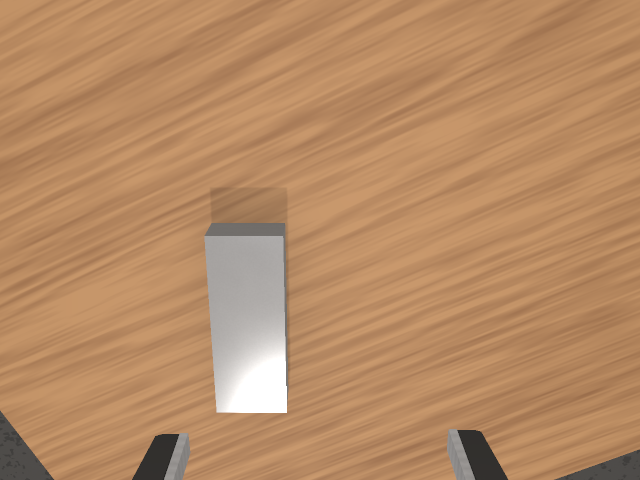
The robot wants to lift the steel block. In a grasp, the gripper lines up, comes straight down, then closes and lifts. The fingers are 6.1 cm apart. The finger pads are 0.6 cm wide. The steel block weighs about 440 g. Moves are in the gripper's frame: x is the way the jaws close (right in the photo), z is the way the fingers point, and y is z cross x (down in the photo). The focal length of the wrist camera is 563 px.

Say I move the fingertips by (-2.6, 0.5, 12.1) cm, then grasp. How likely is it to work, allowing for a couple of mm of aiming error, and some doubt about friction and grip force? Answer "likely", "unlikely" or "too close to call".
too close to call

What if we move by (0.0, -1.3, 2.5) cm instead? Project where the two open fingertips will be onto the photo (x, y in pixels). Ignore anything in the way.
(204, 340) and (430, 337)
